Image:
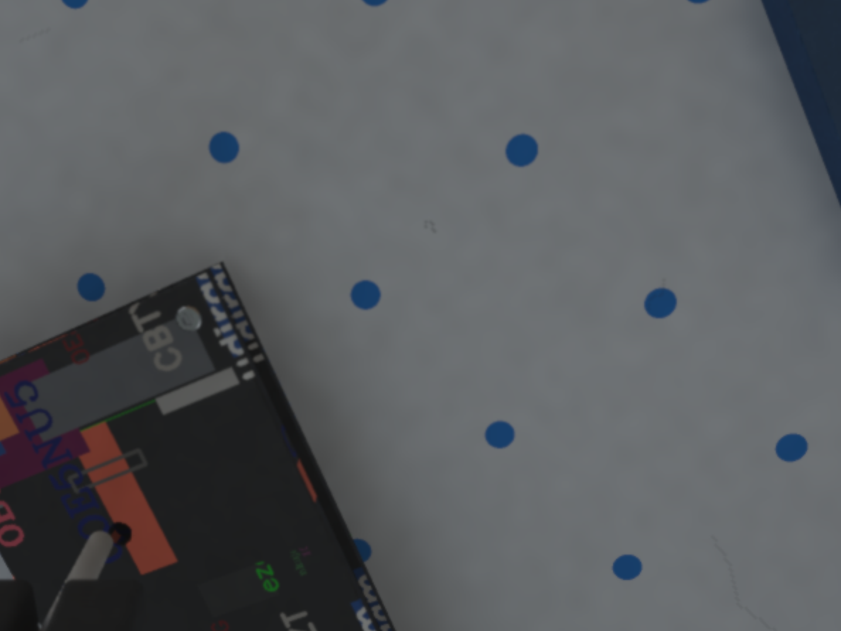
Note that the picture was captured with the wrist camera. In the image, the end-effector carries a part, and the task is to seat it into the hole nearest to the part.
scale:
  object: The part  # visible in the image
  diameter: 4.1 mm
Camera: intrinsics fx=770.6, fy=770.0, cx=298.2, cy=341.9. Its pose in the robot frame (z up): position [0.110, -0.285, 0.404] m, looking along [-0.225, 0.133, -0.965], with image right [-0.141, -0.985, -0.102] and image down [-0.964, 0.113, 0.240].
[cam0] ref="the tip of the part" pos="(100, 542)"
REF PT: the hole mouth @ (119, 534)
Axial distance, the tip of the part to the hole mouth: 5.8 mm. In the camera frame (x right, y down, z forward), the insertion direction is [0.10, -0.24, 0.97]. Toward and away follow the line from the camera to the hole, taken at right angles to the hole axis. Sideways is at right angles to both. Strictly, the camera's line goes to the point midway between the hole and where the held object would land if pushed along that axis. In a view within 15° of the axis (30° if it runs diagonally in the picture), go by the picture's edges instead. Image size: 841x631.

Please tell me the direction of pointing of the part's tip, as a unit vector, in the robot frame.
[0.01, 0.10, -0.99]
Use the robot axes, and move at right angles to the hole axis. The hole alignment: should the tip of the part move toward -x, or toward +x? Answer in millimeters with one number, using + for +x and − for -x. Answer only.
-1.7
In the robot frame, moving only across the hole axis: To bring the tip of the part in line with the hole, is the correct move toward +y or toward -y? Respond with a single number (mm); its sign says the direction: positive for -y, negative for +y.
1.0
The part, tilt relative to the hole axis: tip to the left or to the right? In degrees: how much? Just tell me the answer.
5° left
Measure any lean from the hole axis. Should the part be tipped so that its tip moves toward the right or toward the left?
Its tip should move toward the right.
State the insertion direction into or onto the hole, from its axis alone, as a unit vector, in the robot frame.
[0.00, 0.00, -1.00]
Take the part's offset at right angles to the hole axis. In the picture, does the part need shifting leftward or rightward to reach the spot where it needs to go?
It needs shifting rightward.
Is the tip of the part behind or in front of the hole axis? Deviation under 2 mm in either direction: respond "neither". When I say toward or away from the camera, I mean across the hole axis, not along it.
neither
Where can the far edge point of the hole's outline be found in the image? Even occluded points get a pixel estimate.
(113, 543)
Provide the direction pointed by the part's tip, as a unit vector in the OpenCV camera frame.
[0.00, -0.24, 0.97]
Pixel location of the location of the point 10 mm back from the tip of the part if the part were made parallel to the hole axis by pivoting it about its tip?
(78, 574)
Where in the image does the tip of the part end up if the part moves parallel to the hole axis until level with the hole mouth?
(112, 526)
